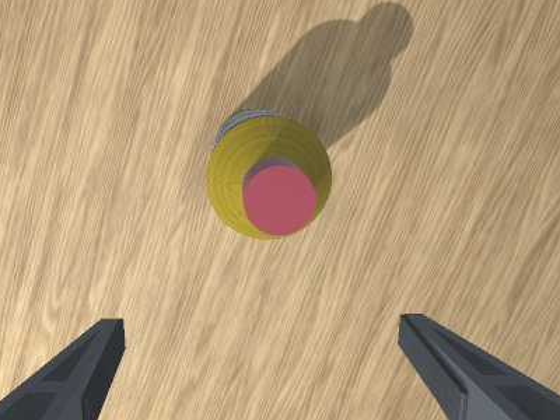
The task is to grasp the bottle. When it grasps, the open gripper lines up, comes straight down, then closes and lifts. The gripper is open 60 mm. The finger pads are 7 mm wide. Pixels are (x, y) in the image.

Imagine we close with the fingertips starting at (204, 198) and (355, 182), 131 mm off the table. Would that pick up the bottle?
Yes.
